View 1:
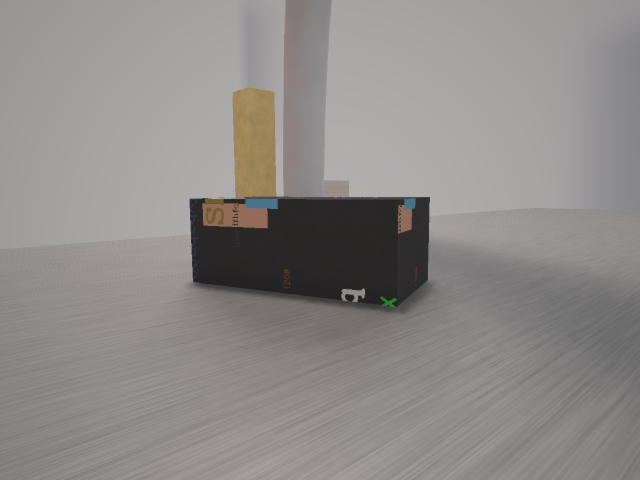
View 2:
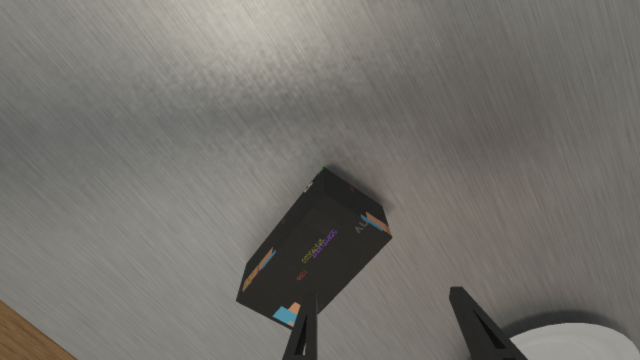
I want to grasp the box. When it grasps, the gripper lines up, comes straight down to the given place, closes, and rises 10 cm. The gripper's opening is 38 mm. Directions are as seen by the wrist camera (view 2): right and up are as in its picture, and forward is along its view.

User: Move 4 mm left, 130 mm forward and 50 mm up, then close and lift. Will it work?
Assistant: No.

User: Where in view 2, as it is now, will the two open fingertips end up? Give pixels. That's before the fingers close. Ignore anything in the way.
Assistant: (312, 154) and (371, 152)
